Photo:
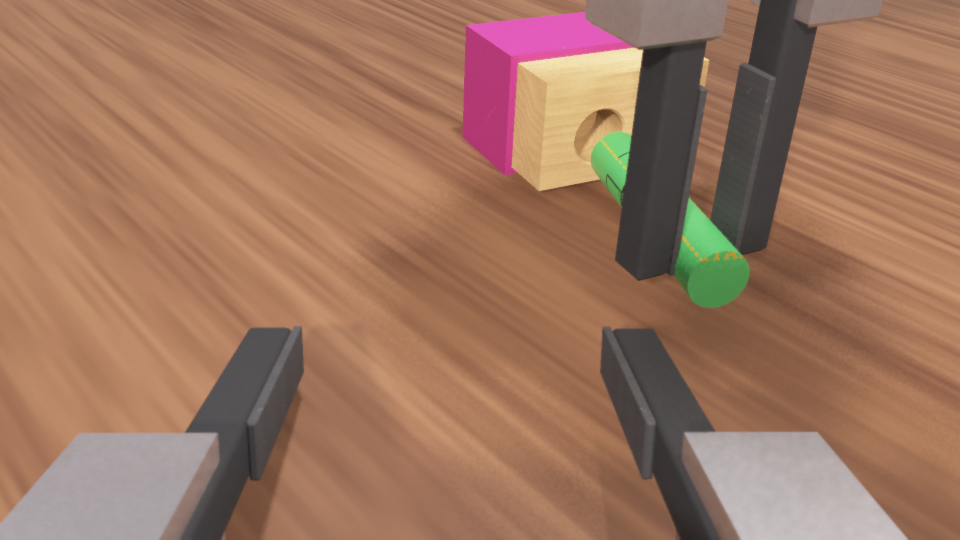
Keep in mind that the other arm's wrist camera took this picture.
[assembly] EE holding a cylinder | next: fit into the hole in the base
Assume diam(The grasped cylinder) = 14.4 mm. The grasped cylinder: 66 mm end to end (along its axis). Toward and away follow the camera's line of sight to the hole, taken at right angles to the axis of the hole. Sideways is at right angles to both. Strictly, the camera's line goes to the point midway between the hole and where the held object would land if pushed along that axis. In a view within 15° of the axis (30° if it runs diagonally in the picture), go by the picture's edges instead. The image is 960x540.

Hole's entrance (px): (600, 137)
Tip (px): (615, 155)
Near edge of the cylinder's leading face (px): (597, 142)
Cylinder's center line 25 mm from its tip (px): (648, 195)
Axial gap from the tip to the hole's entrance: 13 mm
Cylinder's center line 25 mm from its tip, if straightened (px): (668, 194)
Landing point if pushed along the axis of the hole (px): (590, 138)

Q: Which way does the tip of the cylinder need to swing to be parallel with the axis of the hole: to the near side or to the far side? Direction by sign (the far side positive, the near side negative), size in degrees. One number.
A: -11.3

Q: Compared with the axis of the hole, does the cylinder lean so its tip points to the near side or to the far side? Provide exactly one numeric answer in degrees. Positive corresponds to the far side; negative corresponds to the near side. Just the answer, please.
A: 11.3

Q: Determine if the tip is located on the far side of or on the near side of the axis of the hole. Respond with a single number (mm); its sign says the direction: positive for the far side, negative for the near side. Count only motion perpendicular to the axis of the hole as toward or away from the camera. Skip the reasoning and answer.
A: -3

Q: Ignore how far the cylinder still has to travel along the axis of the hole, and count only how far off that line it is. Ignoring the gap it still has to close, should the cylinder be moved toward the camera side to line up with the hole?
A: No

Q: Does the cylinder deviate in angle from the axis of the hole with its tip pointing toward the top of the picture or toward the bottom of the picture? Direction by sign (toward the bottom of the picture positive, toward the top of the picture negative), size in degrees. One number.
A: -7.3

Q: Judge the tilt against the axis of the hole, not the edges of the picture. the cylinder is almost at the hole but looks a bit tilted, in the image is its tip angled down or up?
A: its tip is angled up.
